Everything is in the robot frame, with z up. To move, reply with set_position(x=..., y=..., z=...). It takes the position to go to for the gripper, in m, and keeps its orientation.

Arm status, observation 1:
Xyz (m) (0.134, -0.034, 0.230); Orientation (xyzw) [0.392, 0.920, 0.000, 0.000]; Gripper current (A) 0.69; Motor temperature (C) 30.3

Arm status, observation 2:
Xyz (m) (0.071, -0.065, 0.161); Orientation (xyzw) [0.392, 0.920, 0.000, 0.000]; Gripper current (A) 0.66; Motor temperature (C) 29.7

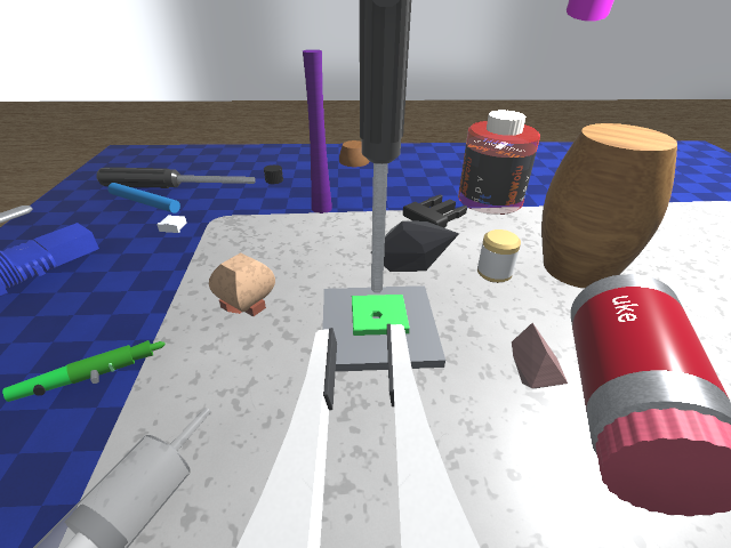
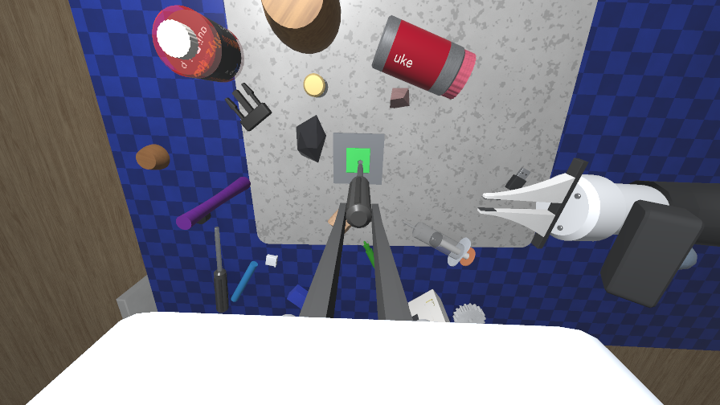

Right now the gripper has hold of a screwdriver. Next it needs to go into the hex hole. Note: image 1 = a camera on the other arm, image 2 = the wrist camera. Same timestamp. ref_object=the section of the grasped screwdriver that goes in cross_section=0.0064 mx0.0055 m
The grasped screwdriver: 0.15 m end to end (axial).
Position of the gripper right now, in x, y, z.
(0.071, -0.065, 0.161)
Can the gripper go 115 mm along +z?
set_position(x=0.071, y=-0.065, z=0.276)
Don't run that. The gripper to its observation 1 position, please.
set_position(x=0.134, y=-0.034, z=0.230)
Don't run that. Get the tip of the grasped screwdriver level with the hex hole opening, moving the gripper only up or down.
set_position(x=0.071, y=-0.065, z=0.143)
